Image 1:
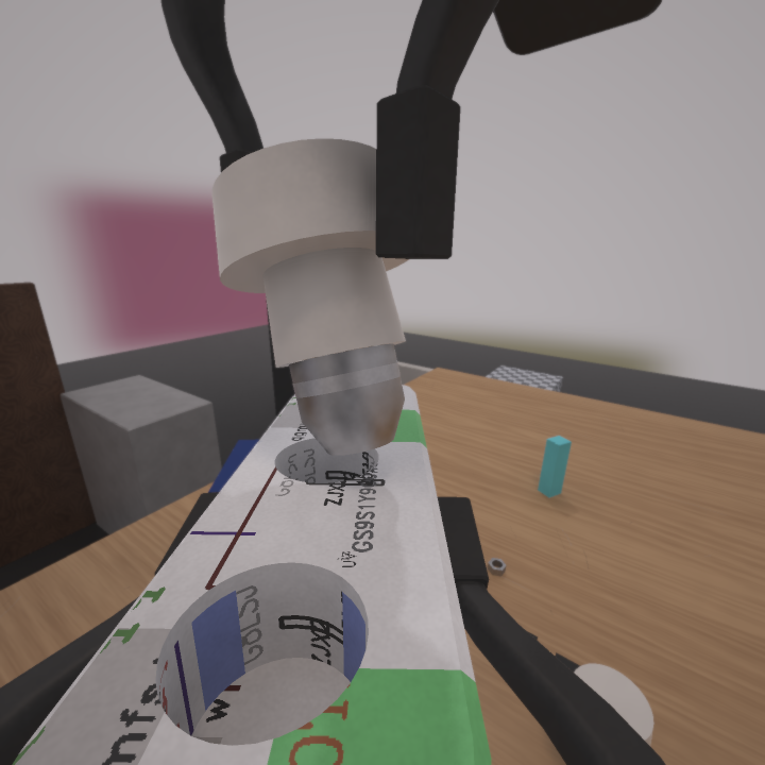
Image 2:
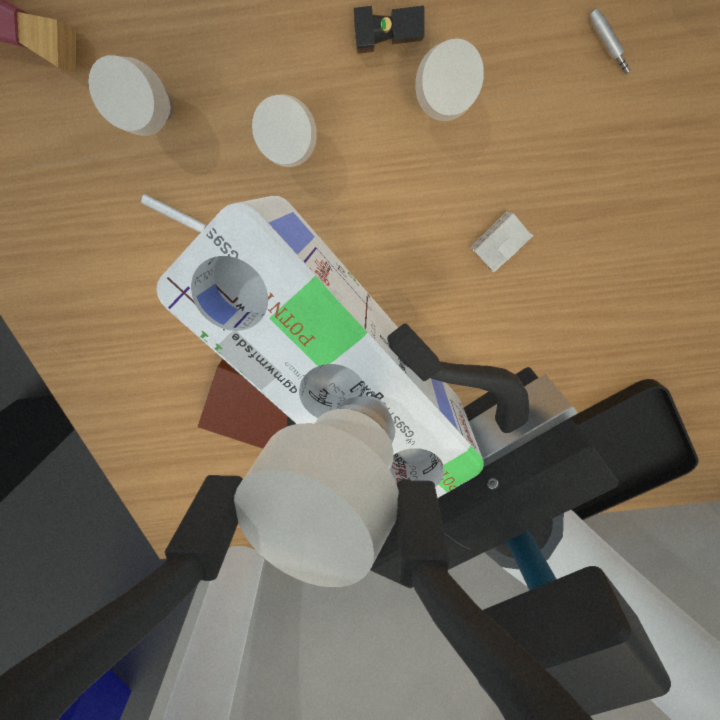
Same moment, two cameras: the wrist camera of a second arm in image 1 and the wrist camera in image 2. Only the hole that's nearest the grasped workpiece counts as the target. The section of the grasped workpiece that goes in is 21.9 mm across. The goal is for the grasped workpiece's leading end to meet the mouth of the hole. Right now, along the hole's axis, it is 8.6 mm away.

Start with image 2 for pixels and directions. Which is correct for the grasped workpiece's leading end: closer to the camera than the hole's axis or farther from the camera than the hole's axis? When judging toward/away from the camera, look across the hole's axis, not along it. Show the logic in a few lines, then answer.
Image 2: tip at x=370, y=413, hole at x=332, y=394
Image 1: tip at x=361, y=445, hole at x=327, y=457
Let g be the gap along the axis, d the offset away from image 2's camera, and s the offset to the right in image 2
s ≈ 14.4 mm
In image 2 it looks 4.4 mm out along the axis: 0.53 g + 0.85 d - 0.08 s = 4.4
In image 1 it looks 2.1 mm out along the axis: 0.9 g - 0.25 d - 0.37 s = 2.1
Solving: g = 8.6 mm, d = 1.2 mm
=> farther
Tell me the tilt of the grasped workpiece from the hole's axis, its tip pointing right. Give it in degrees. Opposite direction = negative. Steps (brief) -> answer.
Tip at x=370, y=413
50 mm back along its center line: x=305, y=523
If it were straight, that would be at x=368, y=535
The difference has a component of 64.1 px left
At about 4.25 px/mm, that's 64.1 / 4.25 = 15.1 mm
Its rear end leans asin(15.1 / 50) = 18° that way, so its tip points right
=> 18
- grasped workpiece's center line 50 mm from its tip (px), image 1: x=310, y=205
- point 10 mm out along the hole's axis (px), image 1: x=326, y=418
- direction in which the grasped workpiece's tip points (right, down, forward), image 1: [0.20, 0.98, 0.07]
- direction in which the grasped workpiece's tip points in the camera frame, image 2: [0.32, -0.41, 0.85]
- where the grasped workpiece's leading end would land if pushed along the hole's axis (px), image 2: x=371, y=400
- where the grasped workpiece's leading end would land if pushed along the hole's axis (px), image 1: x=361, y=481
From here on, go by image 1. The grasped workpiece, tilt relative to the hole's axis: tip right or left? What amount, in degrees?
right, 11 deg
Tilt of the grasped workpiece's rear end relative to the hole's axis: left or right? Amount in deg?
left, 11 deg
